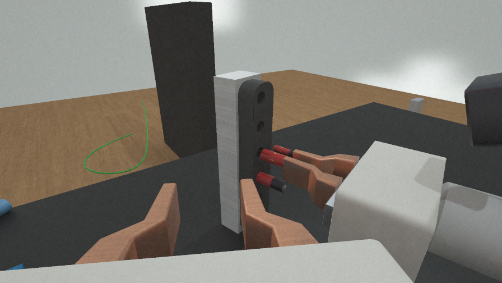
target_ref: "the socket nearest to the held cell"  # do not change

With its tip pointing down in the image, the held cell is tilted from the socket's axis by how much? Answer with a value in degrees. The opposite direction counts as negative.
0
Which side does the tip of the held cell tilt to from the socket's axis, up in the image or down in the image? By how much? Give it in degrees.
0 deg
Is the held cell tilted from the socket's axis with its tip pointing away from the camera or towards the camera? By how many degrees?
0 deg
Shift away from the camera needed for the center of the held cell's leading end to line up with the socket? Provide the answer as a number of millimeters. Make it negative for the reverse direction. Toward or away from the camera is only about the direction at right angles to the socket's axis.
0.0
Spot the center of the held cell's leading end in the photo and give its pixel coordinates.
[263, 154]
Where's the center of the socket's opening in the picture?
[260, 153]
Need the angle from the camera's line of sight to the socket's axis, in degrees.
60
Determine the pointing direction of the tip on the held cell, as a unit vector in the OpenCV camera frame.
[-0.80, -0.26, 0.55]
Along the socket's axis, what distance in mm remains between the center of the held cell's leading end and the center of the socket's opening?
3.6 mm
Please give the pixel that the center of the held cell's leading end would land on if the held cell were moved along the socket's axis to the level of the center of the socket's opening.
[260, 153]
